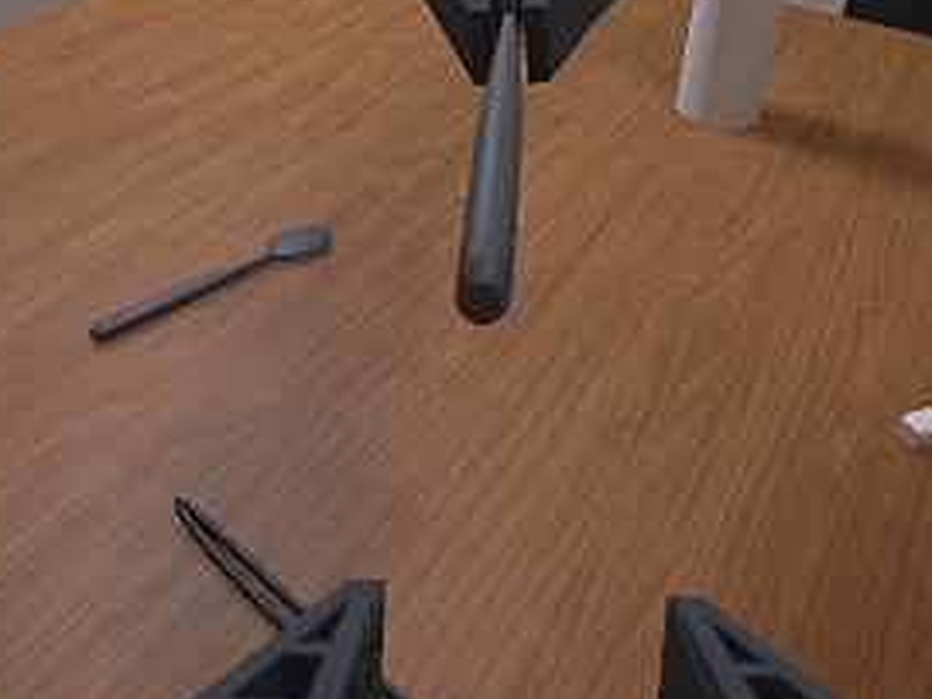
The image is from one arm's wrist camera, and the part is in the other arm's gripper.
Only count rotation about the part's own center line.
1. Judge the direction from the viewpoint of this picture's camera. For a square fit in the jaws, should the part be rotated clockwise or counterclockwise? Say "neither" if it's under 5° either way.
Counterclockwise
